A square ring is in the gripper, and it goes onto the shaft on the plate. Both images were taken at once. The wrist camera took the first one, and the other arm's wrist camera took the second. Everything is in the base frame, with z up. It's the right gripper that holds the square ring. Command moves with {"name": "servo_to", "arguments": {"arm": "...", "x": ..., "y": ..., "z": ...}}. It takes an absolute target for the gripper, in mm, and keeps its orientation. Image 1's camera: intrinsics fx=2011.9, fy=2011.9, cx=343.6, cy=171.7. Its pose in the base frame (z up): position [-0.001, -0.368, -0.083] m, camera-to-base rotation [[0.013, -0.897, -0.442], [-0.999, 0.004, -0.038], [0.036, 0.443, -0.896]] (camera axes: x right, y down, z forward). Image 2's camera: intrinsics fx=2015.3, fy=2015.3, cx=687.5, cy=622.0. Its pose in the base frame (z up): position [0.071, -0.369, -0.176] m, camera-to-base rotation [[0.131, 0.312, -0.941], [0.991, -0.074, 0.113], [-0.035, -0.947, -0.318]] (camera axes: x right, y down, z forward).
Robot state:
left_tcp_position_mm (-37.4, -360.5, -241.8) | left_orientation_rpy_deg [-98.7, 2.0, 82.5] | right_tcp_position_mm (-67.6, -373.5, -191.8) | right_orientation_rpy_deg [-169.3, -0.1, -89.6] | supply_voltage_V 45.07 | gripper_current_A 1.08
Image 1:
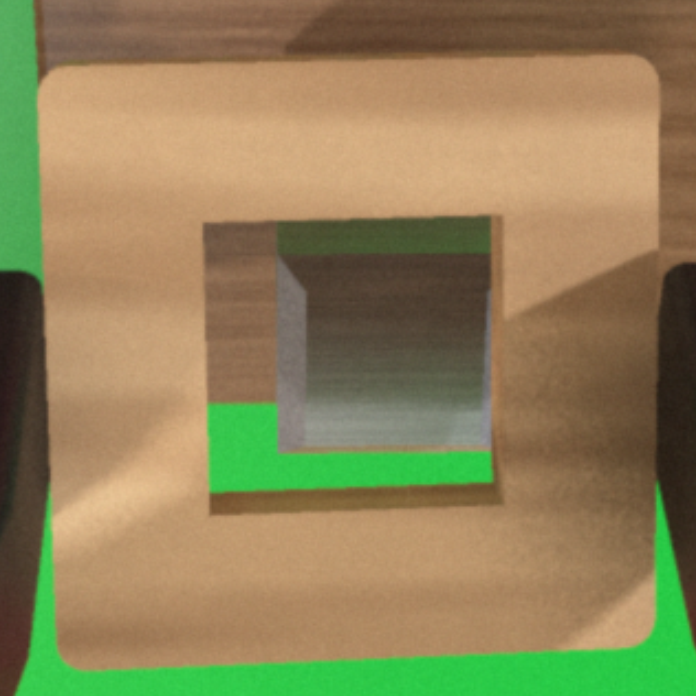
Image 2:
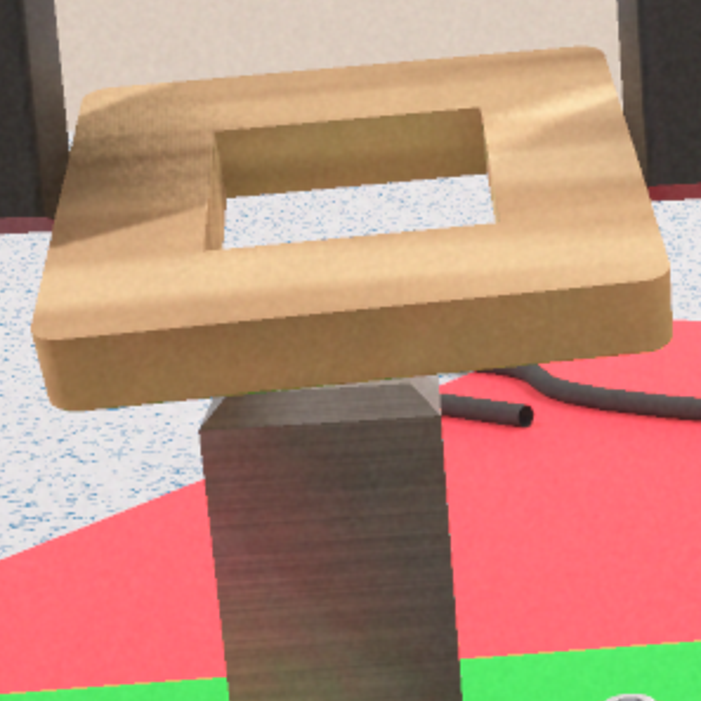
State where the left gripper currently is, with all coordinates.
(-37.4, -360.5, -241.8)
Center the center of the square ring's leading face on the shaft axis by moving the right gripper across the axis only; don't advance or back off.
{"name": "servo_to", "arguments": {"arm": "right", "x": -75.6, "y": -377.3, "z": -191.8}}
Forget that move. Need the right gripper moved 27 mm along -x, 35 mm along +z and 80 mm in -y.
{"name": "servo_to", "arguments": {"arm": "right", "x": -94.6, "y": -453.5, "z": -156.8}}
